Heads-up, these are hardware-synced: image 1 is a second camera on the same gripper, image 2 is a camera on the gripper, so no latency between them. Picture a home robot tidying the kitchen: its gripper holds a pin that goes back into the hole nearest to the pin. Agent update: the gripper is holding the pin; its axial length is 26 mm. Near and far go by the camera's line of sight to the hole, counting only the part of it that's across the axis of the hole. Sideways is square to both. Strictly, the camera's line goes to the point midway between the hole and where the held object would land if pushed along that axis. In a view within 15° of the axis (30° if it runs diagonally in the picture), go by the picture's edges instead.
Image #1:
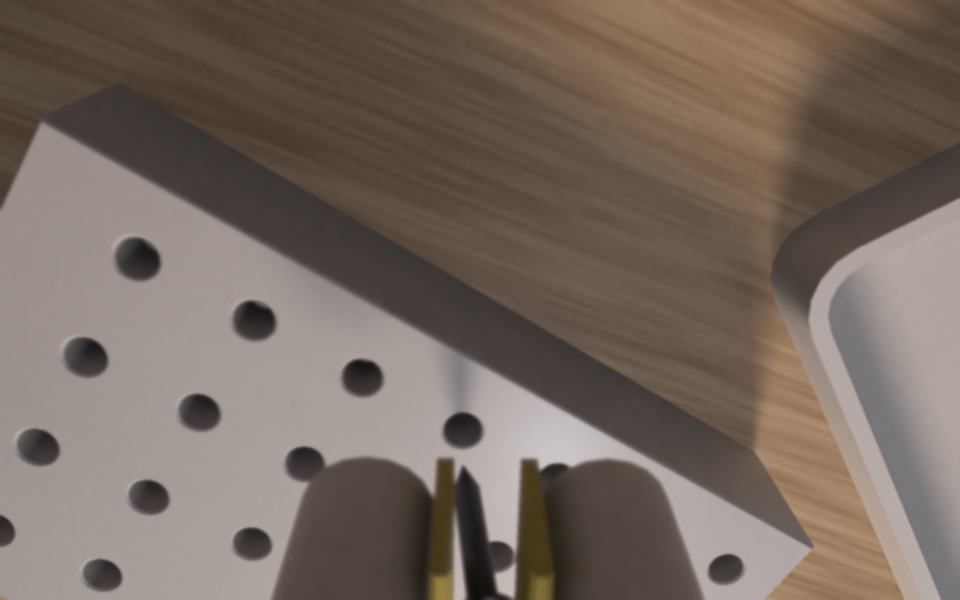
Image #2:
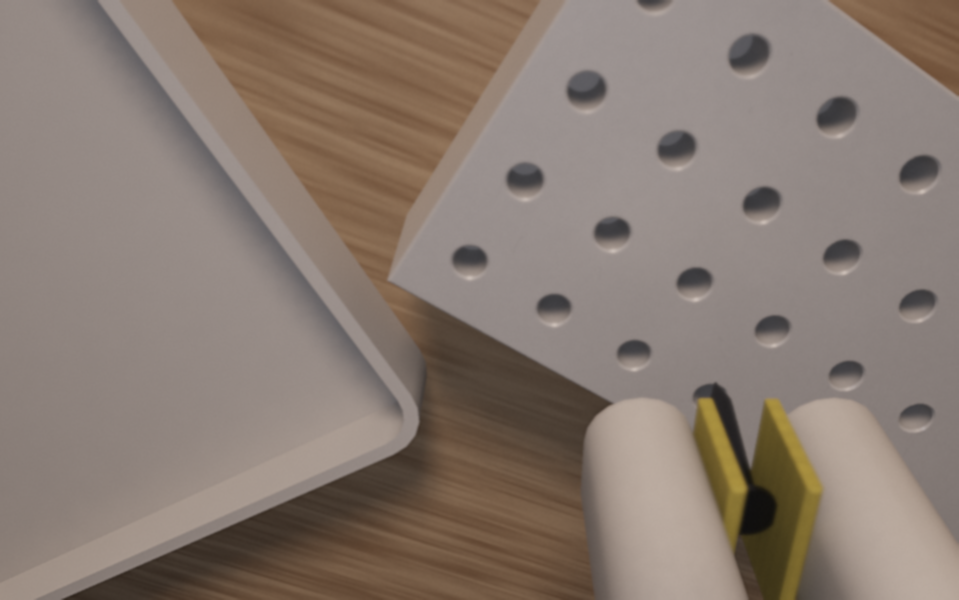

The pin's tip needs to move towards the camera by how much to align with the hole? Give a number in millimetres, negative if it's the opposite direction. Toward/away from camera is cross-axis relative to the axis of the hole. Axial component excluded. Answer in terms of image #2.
-4
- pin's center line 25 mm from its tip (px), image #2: (745, 504)
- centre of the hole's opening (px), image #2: (709, 398)
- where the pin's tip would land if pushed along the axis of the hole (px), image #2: (713, 376)
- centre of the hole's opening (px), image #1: (462, 430)
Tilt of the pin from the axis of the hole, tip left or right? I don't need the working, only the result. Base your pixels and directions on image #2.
right
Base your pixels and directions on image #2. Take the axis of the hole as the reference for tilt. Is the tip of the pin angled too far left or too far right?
Too far right
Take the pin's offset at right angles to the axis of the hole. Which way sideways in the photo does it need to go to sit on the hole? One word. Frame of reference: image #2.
left
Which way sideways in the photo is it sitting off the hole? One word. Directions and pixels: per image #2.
right
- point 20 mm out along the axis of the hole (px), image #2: (739, 490)
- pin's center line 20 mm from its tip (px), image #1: (480, 581)
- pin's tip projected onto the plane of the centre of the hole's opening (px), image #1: (462, 458)
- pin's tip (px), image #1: (463, 466)
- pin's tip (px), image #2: (715, 383)
